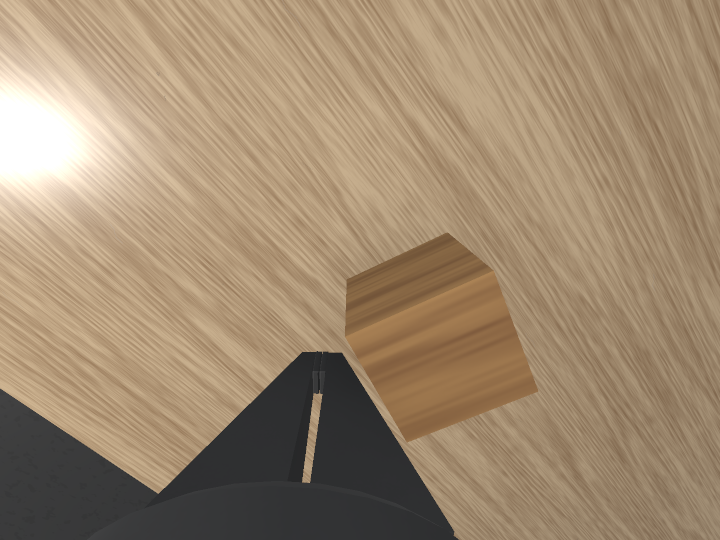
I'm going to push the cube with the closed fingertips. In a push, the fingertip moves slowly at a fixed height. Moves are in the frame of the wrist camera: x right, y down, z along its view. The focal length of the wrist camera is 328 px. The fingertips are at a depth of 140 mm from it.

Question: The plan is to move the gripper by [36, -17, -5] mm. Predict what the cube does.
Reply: It slides along with almost no turn.

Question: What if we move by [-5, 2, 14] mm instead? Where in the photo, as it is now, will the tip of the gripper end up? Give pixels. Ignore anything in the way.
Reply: [315, 357]

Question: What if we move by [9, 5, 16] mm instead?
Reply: [345, 361]
